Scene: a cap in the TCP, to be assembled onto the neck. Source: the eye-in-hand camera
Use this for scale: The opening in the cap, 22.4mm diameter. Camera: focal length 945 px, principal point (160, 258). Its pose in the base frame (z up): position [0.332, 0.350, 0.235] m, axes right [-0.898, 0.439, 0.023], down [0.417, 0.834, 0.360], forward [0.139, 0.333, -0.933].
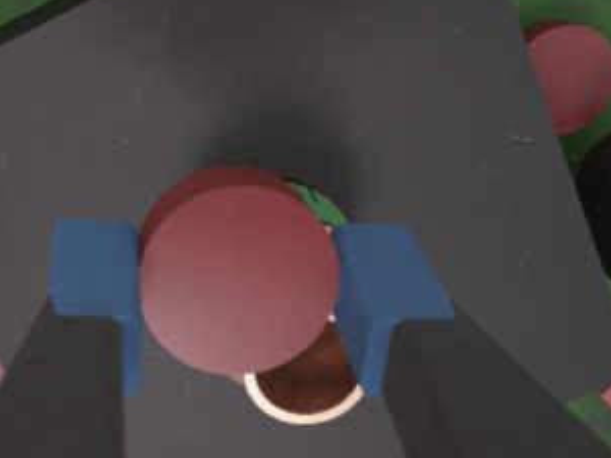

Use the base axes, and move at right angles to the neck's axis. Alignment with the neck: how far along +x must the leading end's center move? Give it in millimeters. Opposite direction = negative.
-3
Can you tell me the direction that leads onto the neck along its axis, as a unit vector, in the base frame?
[0.00, 0.00, -1.00]
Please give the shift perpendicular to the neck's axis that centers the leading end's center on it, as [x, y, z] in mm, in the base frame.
[-3.1, 23.3, 0.0]
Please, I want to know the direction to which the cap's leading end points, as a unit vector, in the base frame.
[0.05, 0.02, -1.00]
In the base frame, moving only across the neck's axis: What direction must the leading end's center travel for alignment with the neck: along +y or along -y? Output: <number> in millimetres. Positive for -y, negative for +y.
-23
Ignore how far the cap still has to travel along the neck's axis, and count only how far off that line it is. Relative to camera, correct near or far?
Far
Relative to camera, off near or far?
Near
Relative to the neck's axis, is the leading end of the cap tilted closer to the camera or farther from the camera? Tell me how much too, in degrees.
1° farther
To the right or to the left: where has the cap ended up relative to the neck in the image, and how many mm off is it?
To the left, 6 mm
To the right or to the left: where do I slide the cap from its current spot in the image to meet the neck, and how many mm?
To the right, 6 mm
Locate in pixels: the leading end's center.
(228, 256)
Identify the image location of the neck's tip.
(308, 367)
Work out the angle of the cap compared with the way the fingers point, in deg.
11
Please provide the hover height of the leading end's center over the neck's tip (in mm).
3
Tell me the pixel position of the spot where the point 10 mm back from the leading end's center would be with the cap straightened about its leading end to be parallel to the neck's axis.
(235, 283)
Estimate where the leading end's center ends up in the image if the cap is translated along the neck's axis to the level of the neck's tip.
(226, 247)
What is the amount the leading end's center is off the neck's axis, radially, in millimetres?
24
